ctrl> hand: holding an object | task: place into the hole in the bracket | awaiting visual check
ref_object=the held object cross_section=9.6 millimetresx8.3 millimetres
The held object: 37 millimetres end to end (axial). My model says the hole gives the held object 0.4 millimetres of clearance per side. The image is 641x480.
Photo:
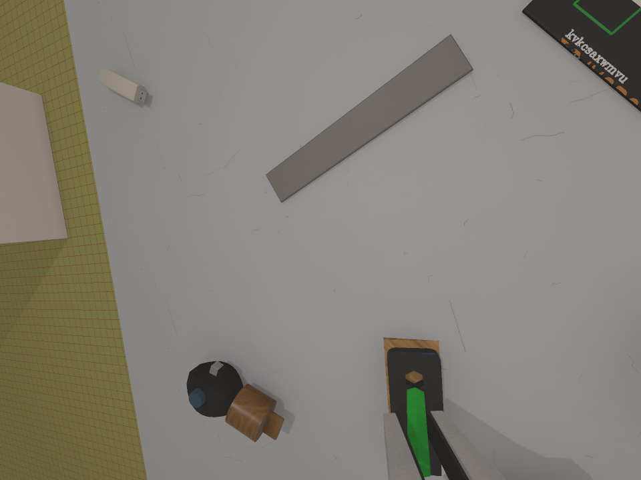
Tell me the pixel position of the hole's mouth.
(414, 380)
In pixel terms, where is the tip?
(415, 393)
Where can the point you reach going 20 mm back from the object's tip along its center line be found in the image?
(417, 430)
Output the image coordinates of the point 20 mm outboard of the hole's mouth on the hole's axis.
(420, 407)
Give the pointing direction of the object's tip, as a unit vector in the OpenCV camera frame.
[0.29, -0.28, 0.91]
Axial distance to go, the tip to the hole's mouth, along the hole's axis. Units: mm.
5.0 mm
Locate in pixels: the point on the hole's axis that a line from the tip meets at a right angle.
(415, 386)
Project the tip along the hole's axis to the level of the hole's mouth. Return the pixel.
(414, 387)
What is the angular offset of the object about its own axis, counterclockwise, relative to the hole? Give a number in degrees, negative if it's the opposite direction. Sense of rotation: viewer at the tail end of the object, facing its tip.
0
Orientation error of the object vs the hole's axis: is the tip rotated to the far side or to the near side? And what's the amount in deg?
10° to the near side
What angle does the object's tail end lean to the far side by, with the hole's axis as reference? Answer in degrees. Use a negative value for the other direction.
10
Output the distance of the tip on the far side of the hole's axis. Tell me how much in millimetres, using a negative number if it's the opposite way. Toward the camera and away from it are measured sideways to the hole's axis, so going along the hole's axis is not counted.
4.1
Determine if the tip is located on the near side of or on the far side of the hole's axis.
Far side
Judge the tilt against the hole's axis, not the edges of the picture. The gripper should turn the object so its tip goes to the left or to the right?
So the tip goes to the left.
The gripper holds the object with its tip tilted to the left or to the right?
The tip is tilted to the right.
